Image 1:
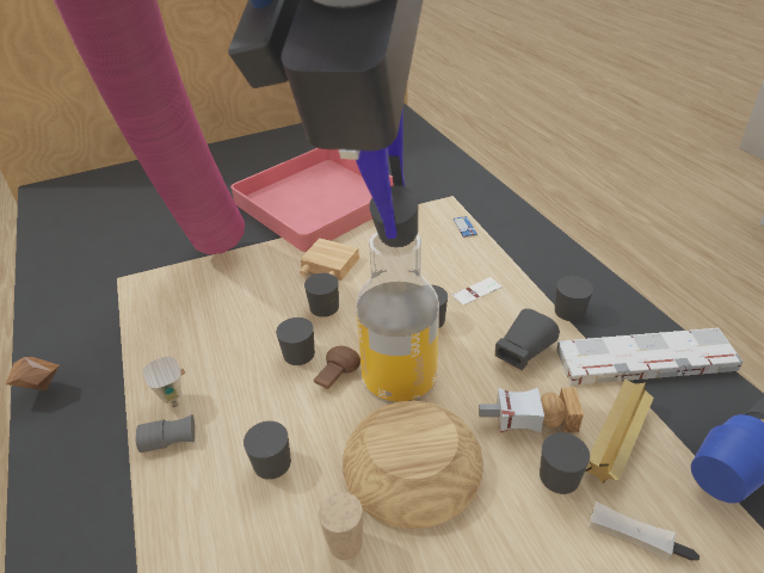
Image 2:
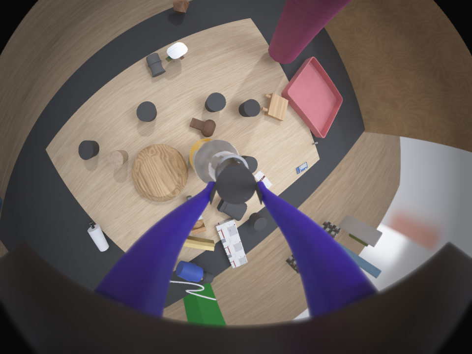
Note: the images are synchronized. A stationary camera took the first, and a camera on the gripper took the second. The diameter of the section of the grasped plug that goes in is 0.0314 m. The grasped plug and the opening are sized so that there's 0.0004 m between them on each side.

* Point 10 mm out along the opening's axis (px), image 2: (235, 174)
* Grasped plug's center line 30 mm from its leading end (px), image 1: (393, 205)
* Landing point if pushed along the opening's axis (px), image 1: (398, 241)
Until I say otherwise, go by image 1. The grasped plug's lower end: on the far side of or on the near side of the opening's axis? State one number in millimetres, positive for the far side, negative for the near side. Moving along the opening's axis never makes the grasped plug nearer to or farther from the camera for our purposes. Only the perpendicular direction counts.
0
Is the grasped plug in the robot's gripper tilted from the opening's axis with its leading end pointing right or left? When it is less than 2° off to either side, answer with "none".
Right
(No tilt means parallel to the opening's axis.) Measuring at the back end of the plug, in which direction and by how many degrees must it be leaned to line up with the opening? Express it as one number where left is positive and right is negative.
-5°
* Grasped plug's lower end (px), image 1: (398, 230)
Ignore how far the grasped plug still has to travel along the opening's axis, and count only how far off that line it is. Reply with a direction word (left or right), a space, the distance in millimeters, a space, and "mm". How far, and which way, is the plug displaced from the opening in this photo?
right 2 mm
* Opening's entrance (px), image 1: (395, 241)
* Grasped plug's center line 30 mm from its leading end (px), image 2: (236, 185)
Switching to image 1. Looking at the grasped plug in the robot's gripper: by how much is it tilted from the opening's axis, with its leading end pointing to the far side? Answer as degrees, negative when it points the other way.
+20
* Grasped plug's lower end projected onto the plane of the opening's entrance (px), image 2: (232, 174)
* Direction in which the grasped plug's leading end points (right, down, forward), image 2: [0.00, -0.24, 0.97]
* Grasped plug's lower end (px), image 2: (236, 176)
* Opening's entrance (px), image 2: (232, 172)
